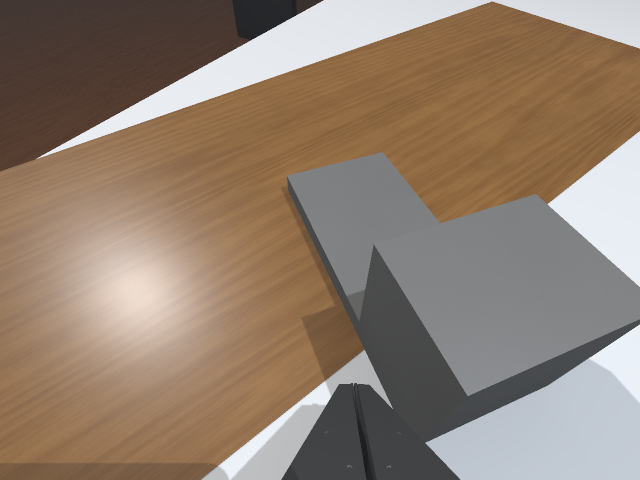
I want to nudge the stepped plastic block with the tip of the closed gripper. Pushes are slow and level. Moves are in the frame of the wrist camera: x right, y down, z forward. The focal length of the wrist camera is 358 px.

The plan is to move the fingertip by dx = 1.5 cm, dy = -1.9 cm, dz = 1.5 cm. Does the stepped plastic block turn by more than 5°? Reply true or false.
false

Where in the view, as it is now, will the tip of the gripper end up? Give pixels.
[393, 323]
